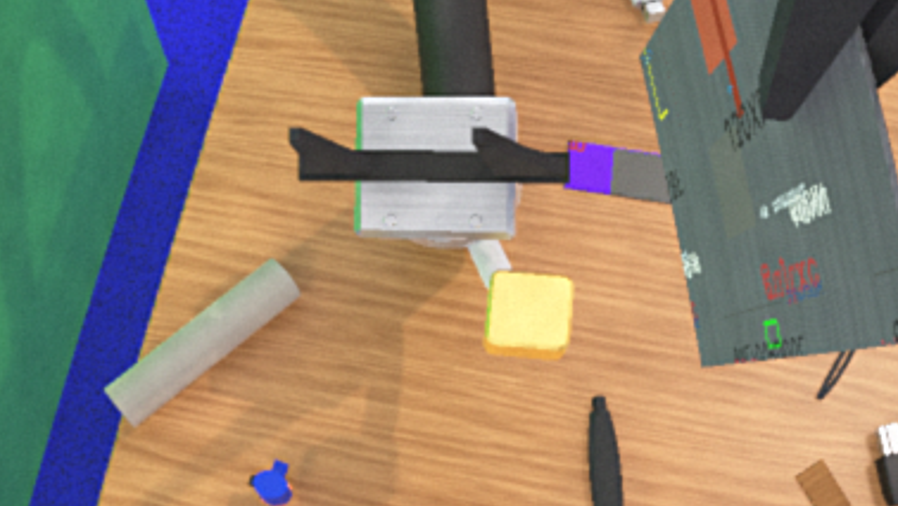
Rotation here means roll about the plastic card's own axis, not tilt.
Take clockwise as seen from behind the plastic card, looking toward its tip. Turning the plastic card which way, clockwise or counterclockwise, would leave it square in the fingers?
clockwise
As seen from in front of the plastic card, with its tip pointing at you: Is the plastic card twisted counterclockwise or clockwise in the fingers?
clockwise
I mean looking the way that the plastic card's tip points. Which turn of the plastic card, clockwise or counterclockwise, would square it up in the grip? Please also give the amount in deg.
clockwise, 12°
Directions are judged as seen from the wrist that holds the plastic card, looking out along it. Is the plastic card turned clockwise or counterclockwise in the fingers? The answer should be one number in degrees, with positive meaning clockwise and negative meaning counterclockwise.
-12
